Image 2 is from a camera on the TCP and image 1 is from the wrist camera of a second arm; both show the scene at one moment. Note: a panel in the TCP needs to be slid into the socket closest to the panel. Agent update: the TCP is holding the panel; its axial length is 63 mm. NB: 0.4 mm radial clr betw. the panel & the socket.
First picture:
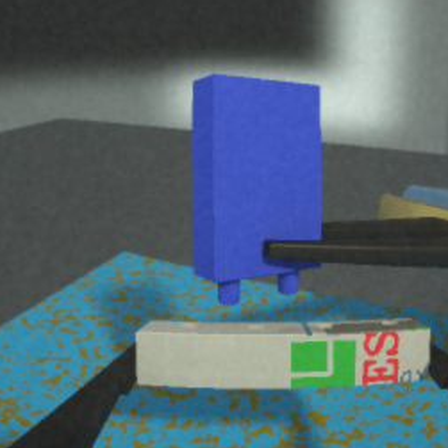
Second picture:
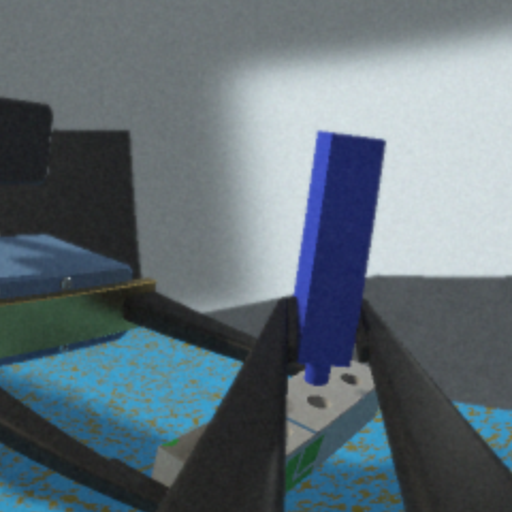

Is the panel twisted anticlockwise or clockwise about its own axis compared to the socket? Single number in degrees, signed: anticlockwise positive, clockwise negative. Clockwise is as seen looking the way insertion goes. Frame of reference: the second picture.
33

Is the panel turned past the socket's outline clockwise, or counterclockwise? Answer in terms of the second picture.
counterclockwise

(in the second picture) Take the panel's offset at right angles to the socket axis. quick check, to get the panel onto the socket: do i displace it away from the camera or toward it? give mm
away from the camera, 9.0 mm

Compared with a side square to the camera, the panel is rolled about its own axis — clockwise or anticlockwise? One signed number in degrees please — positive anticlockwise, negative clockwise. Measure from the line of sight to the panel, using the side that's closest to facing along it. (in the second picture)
8

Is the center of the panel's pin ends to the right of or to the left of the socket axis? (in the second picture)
Left

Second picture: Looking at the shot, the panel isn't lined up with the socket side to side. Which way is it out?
Left

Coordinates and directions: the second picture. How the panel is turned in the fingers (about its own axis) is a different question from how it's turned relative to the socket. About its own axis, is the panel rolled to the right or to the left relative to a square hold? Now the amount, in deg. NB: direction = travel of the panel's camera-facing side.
Right, 3°

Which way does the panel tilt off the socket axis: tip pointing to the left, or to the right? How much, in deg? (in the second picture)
Right, 7°

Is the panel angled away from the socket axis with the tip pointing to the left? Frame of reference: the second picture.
No

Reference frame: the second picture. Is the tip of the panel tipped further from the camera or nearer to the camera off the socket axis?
Nearer

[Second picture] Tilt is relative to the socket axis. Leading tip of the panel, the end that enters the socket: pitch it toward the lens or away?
Away
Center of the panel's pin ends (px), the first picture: (259, 297)
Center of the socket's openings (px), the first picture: (222, 326)
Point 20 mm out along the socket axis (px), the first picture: (222, 262)
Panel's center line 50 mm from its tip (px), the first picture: (258, 127)
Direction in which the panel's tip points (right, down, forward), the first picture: [0.01, 1.00, -0.04]
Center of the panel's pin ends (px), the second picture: (312, 366)
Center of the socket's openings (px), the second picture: (336, 390)
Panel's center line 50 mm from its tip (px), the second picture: (341, 184)
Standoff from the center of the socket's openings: 9.7 mm
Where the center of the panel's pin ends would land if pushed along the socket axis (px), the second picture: (303, 396)
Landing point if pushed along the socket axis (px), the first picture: (259, 329)

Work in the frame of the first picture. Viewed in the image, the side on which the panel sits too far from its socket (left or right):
Right

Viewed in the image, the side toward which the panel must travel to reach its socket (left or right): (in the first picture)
Left

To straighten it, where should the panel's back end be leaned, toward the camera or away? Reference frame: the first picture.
It should be leaned away from the camera.

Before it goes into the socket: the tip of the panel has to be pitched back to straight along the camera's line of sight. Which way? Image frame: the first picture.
Toward the lens
